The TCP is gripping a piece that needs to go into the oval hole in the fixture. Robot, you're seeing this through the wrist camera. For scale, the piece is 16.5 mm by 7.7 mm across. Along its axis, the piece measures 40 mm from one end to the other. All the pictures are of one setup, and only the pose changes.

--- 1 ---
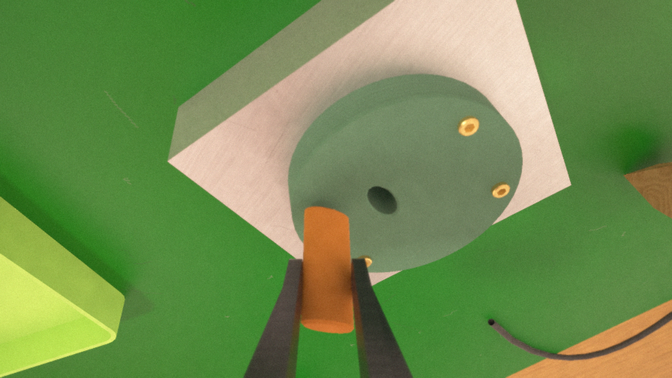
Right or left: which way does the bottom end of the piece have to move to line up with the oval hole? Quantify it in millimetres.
right, 20.2 mm
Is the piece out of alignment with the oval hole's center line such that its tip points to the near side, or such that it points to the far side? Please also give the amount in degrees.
near side, 7 degrees
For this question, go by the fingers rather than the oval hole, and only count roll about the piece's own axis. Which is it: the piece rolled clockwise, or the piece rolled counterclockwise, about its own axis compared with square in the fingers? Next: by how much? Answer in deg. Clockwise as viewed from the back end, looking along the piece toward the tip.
clockwise, 25 degrees
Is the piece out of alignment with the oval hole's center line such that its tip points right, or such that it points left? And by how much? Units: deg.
right, 10 degrees
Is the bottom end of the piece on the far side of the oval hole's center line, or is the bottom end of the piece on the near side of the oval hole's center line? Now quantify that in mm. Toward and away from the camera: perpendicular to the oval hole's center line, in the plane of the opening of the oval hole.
near side, 6.4 mm
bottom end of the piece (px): (327, 213)
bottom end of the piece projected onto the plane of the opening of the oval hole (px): (325, 205)

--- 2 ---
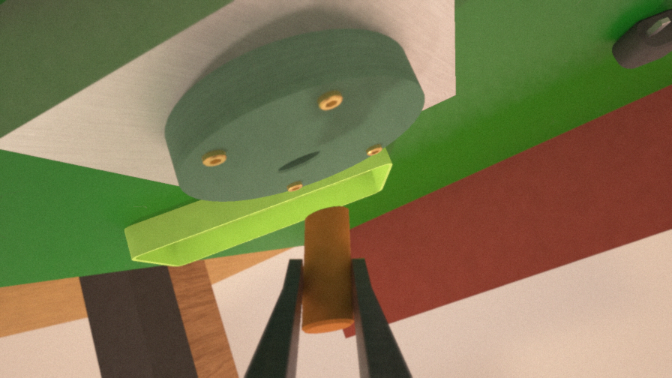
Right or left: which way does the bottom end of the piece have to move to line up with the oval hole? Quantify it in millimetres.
left, 2.5 mm
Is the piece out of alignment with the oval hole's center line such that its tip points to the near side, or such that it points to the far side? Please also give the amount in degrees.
far side, 26 degrees
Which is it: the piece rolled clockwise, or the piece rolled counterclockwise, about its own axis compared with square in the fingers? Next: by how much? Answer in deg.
counterclockwise, 27 degrees
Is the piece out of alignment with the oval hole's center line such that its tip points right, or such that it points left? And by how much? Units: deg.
right, 17 degrees
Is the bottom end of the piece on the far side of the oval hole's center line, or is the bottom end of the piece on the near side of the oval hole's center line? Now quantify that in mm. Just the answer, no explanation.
near side, 2.0 mm
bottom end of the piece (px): (326, 213)
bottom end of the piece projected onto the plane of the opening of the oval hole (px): (305, 158)

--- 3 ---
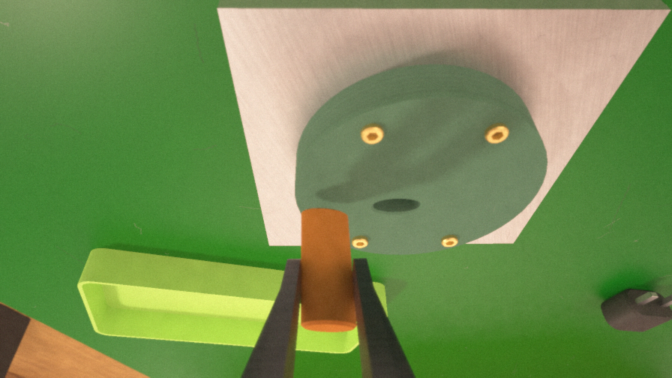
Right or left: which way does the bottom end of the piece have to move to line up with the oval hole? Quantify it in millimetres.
right, 25.8 mm
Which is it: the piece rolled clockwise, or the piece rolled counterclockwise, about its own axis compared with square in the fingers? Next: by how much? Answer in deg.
clockwise, 13 degrees
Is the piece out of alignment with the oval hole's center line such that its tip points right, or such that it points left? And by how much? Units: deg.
left, 2 degrees
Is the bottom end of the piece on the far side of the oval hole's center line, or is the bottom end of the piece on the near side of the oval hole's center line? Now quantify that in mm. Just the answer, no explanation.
near side, 7.2 mm
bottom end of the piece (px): (324, 213)
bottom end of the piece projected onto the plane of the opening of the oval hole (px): (324, 200)

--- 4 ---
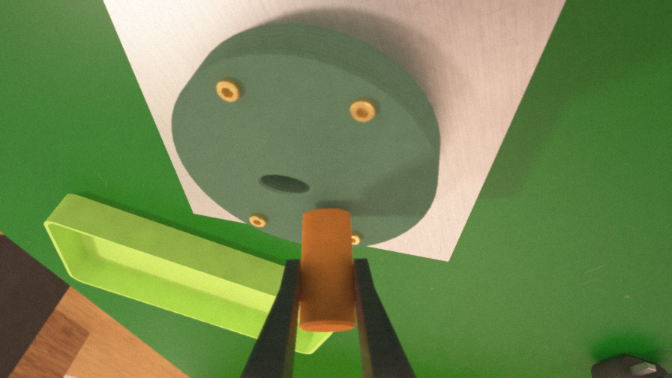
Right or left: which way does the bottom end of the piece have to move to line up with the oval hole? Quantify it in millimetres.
left, 16.7 mm
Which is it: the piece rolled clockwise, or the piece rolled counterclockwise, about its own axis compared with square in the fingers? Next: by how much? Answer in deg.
counterclockwise, 2 degrees
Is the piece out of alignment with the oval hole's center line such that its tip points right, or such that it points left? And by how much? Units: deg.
left, 13 degrees
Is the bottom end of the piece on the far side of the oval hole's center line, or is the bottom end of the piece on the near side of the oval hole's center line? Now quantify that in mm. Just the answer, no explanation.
far side, 5.2 mm
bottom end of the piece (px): (326, 213)
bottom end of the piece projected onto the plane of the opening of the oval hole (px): (327, 209)

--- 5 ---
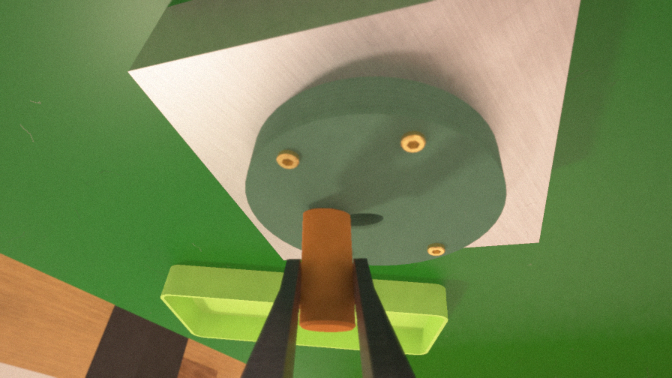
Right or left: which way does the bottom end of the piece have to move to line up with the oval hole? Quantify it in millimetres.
right, 11.7 mm
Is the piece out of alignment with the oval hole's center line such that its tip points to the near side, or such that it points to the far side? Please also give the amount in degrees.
far side, 2 degrees
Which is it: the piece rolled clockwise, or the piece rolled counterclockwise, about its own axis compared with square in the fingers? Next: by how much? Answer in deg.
clockwise, 7 degrees
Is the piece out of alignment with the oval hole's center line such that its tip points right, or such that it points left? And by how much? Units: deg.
left, 6 degrees
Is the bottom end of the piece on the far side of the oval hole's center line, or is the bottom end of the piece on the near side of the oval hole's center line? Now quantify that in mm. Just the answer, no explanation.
near side, 4.9 mm
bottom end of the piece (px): (326, 213)
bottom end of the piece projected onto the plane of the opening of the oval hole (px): (327, 211)

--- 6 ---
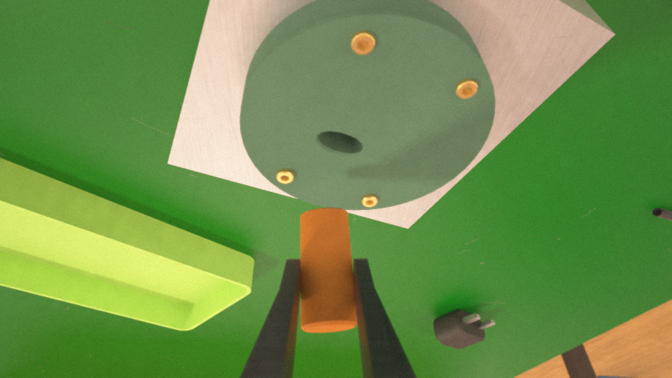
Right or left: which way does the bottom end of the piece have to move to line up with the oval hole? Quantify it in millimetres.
right, 6.9 mm
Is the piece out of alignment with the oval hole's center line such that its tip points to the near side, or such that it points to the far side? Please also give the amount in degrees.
near side, 3 degrees
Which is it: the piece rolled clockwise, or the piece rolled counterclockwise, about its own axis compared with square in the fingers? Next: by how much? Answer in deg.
counterclockwise, 5 degrees
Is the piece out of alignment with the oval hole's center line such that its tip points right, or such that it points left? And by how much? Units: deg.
left, 1 degree
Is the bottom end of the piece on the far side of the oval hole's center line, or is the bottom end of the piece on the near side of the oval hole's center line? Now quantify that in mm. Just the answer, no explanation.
far side, 13.8 mm
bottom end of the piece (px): (323, 212)
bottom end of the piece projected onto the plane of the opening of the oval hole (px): (322, 171)

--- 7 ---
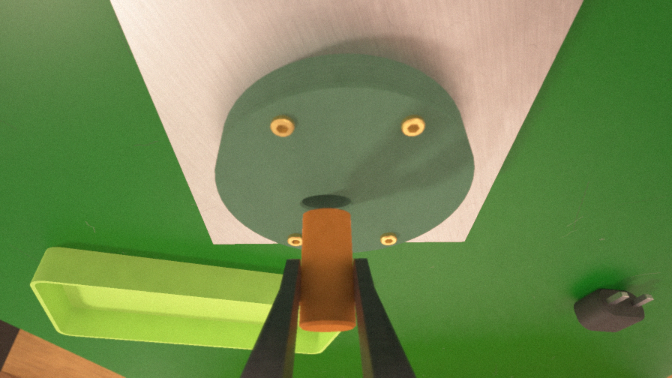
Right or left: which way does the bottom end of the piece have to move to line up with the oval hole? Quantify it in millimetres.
0.0 mm
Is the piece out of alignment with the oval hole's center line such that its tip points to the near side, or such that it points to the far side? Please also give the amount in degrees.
0 degrees
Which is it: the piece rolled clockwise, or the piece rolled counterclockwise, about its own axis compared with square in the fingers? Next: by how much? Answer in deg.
0 degrees
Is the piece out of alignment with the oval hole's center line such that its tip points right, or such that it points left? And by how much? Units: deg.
0 degrees
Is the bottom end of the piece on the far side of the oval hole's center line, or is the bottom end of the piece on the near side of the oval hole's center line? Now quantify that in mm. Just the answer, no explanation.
0.0 mm
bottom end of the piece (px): (326, 213)
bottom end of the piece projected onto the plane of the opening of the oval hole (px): (326, 203)
